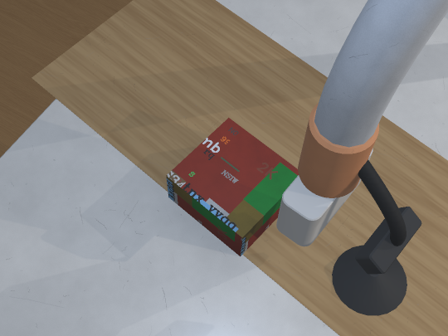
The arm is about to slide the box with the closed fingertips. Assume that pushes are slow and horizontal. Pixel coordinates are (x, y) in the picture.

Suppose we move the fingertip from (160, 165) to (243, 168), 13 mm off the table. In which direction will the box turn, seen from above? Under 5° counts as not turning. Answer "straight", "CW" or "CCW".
CW
